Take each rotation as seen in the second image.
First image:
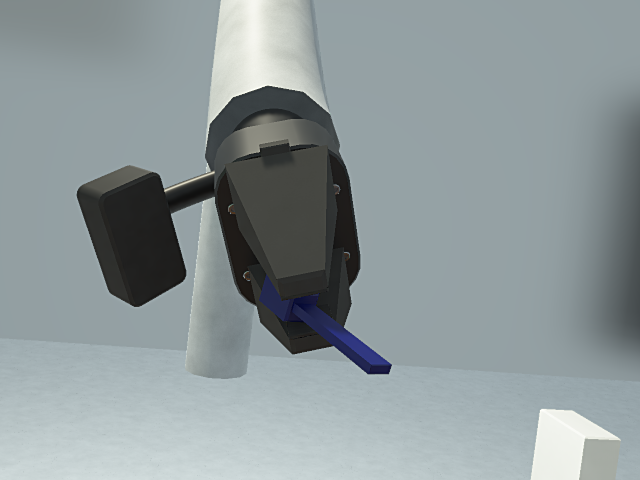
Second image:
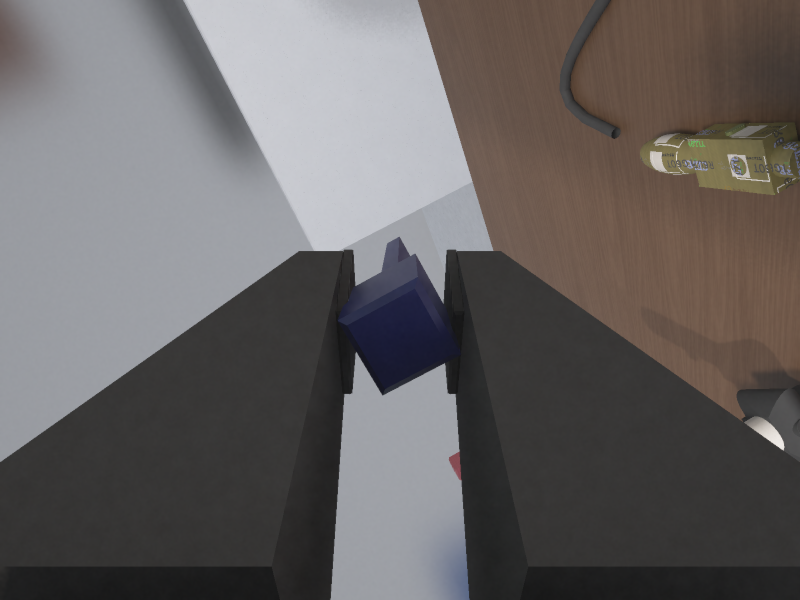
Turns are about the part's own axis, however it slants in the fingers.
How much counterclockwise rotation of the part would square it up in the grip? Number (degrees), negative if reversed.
-29
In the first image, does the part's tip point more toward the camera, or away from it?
toward
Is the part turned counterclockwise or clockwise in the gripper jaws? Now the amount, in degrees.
29° counterclockwise
